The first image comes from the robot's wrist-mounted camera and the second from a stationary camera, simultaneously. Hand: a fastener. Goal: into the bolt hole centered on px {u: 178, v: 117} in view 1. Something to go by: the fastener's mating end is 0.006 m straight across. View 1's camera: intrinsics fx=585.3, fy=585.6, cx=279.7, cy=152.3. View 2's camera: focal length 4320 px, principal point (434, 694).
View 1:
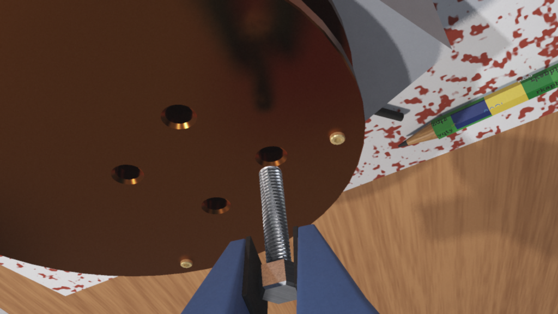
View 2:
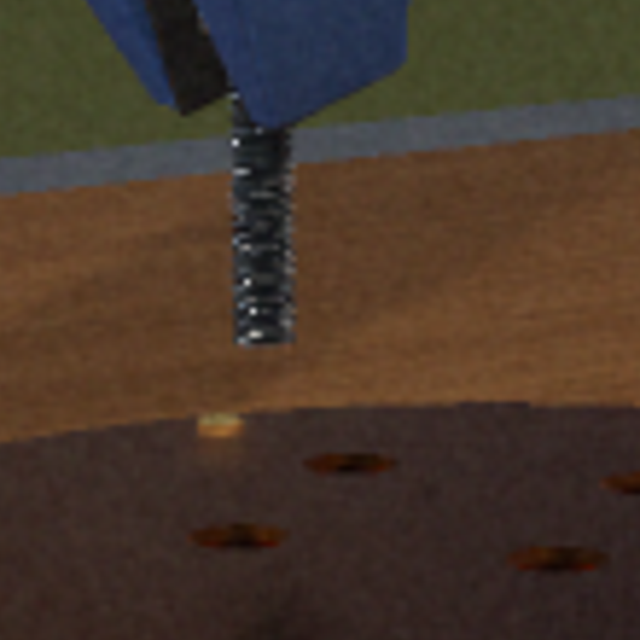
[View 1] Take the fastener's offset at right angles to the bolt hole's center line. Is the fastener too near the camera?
No
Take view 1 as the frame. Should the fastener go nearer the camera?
Yes
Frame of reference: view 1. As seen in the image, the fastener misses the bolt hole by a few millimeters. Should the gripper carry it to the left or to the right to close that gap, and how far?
To the left, 23.0 mm
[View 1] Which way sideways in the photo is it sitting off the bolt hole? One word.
right
